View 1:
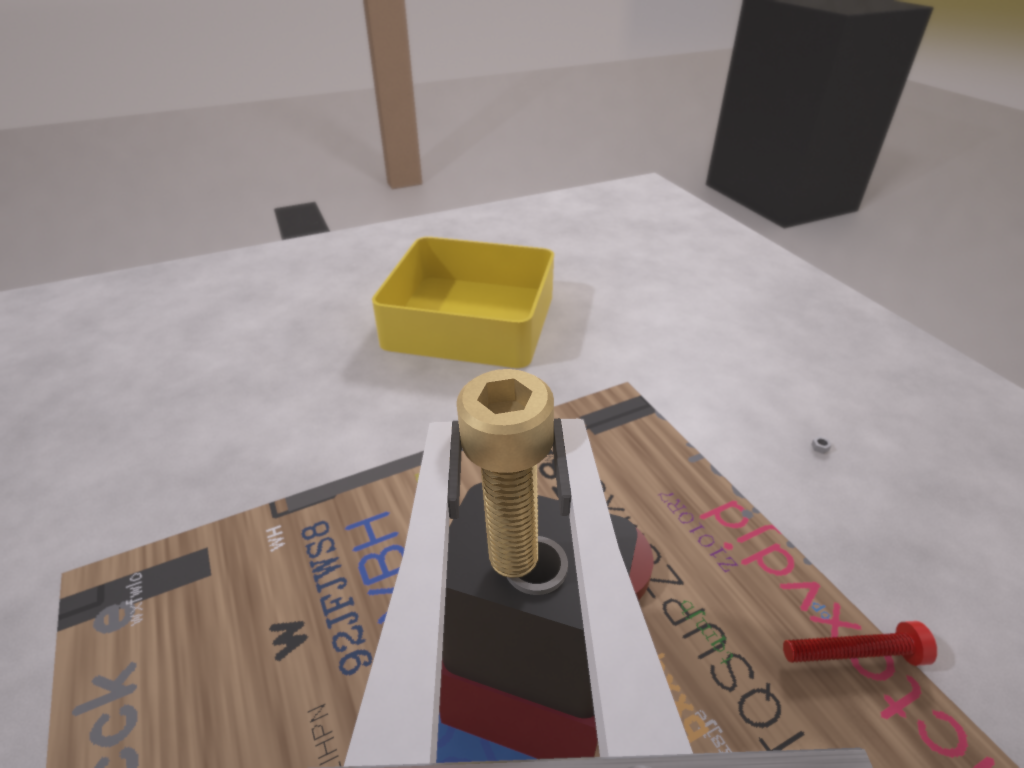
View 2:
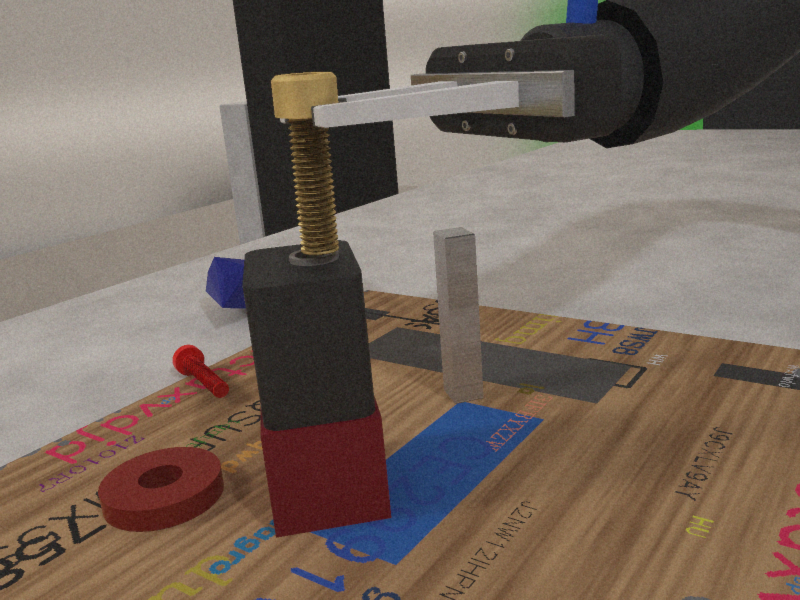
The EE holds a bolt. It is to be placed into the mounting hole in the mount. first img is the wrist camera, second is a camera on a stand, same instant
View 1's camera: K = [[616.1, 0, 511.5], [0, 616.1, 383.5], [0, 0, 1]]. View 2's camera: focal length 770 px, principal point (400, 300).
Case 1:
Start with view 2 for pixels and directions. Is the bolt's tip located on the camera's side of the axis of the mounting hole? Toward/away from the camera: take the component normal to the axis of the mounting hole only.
yes
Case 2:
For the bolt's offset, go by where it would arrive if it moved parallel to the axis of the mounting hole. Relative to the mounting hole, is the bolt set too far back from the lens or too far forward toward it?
Too far forward toward the lens, 6.8 mm.
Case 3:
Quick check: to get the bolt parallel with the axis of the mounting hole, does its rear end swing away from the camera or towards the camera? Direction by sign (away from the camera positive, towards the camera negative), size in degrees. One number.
1
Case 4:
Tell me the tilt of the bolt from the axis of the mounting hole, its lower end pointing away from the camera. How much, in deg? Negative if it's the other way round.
1
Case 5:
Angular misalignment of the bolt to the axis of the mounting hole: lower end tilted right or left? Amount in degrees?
left, 1°
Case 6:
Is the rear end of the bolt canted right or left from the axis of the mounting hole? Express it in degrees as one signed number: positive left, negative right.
-1
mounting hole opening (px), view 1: (536, 562)
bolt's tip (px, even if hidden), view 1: (513, 557)
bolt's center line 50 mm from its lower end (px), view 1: (507, 450)
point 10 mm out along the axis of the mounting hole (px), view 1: (536, 543)
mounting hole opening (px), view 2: (313, 253)
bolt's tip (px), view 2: (320, 250)
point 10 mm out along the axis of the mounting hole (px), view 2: (311, 230)
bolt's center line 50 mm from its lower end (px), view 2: (308, 126)
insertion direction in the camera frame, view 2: [0.08, 0.95, 0.31]
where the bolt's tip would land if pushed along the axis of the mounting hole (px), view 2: (321, 256)
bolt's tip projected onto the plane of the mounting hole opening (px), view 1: (513, 562)
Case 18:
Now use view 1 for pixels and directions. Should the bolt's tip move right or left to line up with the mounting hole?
right
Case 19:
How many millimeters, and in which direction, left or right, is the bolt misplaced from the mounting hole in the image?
7.3 mm, left
